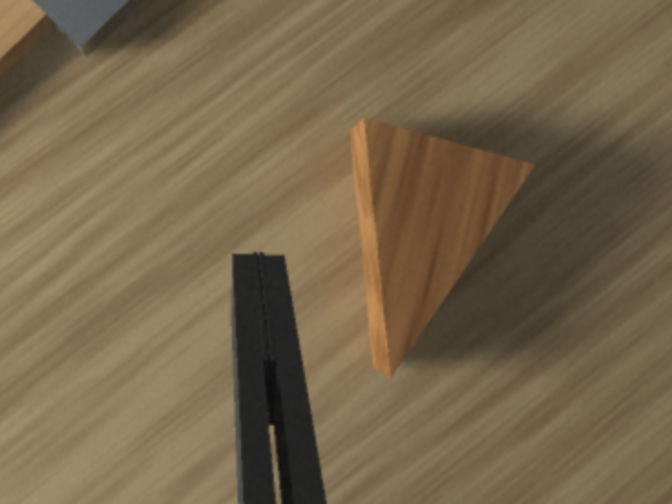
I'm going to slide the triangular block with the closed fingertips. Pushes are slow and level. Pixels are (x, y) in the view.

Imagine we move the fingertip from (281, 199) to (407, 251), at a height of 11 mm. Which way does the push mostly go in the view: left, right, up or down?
right

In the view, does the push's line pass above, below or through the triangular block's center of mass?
Below it

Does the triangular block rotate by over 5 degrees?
Yes.
